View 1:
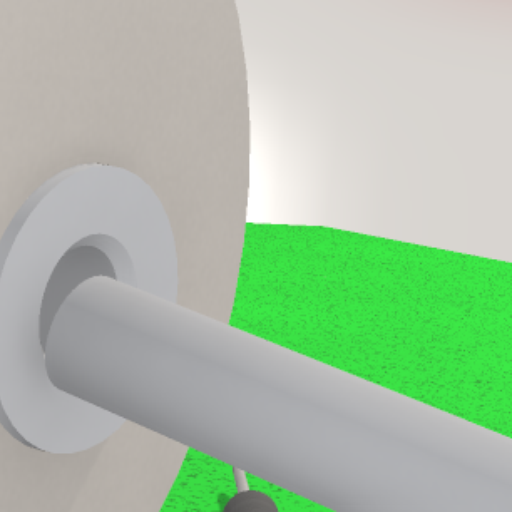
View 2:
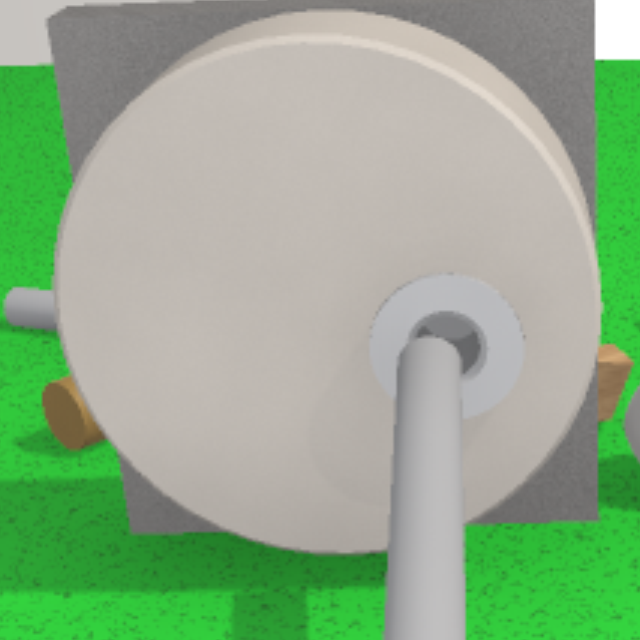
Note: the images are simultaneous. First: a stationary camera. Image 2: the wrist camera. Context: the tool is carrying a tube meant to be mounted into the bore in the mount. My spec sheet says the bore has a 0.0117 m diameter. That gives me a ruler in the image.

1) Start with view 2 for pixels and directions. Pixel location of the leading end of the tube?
[429, 364]
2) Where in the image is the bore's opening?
[446, 349]
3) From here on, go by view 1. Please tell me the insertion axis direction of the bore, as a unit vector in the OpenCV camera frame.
[-0.84, -0.10, 0.54]
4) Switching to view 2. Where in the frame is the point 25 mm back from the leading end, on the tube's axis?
[428, 442]
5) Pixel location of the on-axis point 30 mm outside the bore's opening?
[439, 417]
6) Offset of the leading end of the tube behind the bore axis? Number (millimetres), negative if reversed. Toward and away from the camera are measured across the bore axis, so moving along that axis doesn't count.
2.2
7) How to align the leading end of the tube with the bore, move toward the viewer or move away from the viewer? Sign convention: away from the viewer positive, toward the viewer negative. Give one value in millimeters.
-2.2
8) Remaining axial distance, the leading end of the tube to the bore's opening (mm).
2.3 mm
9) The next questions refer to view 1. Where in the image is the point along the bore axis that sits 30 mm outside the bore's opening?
[358, 367]
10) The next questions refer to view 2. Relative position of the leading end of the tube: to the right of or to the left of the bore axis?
left
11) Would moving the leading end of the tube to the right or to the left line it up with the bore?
right
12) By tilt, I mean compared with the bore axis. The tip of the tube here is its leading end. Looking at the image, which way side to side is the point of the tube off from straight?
Left
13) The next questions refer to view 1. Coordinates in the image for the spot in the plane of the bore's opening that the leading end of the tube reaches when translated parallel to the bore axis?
[66, 329]
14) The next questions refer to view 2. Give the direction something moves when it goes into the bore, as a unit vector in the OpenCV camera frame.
[0.02, -0.45, 0.89]
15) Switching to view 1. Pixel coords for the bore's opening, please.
[89, 309]
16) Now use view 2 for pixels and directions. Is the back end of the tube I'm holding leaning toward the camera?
No.
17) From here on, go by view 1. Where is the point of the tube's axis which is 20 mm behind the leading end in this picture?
[260, 407]
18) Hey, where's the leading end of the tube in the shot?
[85, 333]
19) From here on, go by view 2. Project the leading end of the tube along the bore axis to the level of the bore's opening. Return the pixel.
[430, 359]
